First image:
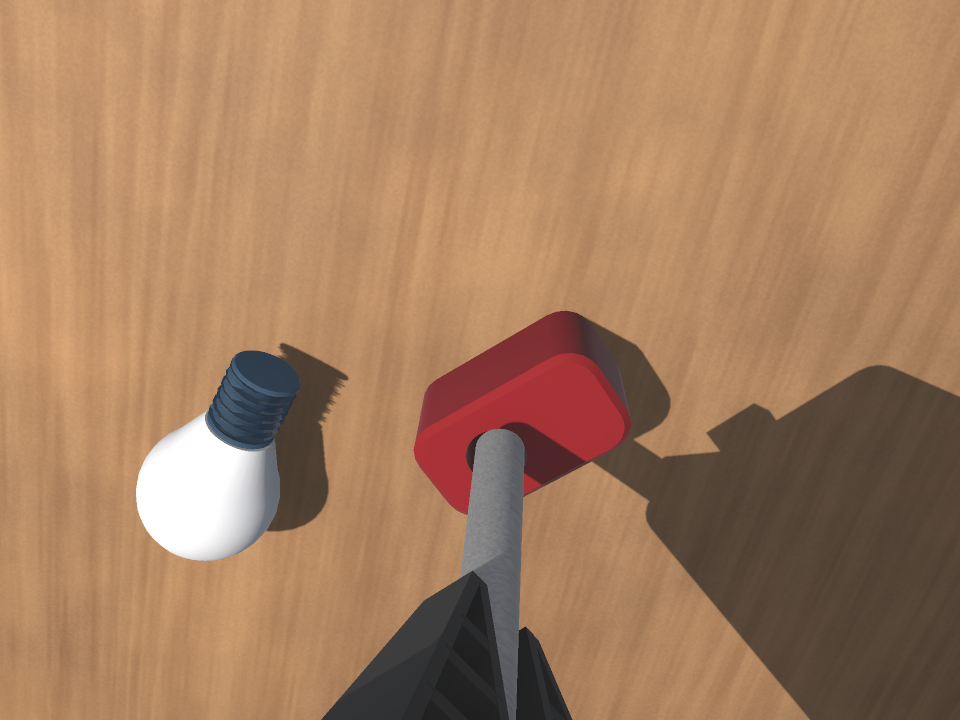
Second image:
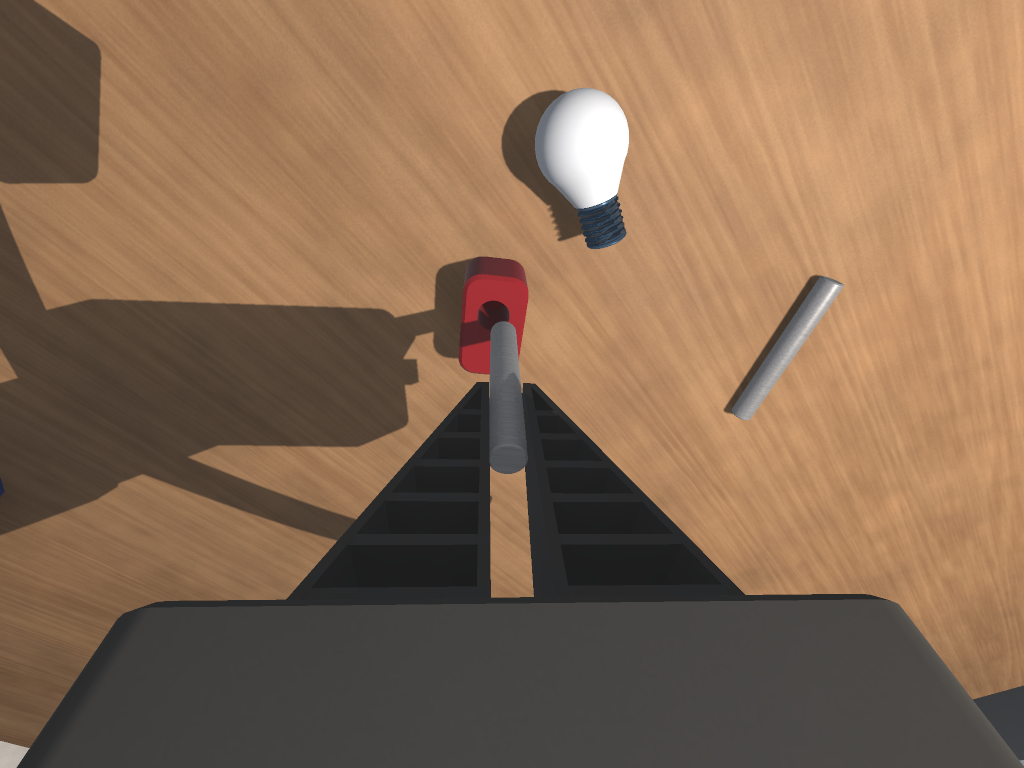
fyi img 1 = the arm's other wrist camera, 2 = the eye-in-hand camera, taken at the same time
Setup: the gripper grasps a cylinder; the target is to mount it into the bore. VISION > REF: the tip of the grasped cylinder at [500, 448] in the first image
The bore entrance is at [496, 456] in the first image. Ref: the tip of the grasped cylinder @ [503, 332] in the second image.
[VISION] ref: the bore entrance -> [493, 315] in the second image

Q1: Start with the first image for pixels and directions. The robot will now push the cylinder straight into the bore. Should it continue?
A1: Not yet. Shift the cylinder 6 mm away from the camera. Then slide it straight in.
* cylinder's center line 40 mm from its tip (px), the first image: [490, 571]
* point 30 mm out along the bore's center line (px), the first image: [493, 537]
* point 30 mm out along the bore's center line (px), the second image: [493, 350]
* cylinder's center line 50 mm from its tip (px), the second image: [505, 397]
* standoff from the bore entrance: 6 mm
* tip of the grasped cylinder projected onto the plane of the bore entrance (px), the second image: [503, 325]
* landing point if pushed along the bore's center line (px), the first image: [500, 433]
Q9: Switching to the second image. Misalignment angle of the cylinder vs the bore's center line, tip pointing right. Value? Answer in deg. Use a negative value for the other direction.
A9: 0
